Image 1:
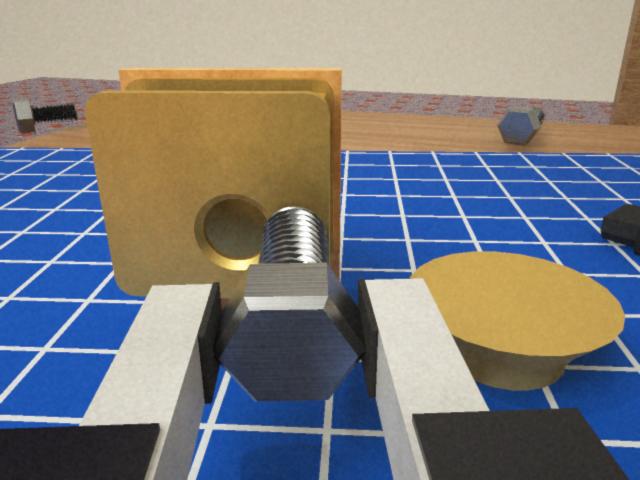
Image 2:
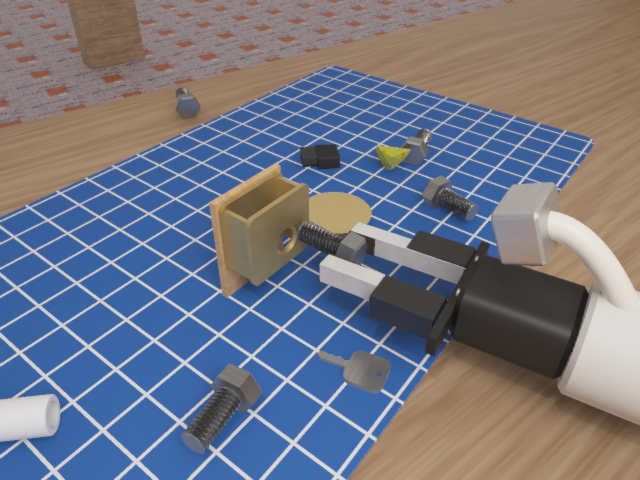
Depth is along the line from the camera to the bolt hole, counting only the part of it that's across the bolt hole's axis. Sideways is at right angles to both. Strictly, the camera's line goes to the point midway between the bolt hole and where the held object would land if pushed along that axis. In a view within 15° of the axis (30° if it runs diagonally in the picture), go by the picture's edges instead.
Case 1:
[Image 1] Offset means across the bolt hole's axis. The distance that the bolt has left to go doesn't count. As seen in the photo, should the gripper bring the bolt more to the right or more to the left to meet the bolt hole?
It should bring it more to the left.
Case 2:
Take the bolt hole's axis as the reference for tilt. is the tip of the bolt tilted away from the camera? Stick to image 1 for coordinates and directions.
no
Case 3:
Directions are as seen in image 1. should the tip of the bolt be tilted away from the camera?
yes
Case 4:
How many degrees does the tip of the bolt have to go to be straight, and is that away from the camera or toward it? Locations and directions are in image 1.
4°, away from the camera
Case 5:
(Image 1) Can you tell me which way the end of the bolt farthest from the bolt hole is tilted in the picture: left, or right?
Right
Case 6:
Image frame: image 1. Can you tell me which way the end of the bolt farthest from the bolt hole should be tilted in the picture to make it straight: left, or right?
Left
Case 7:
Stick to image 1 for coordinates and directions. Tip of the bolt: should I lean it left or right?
Right.
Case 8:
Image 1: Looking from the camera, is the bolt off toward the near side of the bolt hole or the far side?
Near side
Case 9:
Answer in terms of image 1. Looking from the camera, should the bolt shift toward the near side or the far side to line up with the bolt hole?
Far side
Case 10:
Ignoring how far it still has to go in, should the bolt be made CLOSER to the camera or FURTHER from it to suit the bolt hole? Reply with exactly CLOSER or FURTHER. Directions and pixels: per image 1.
FURTHER
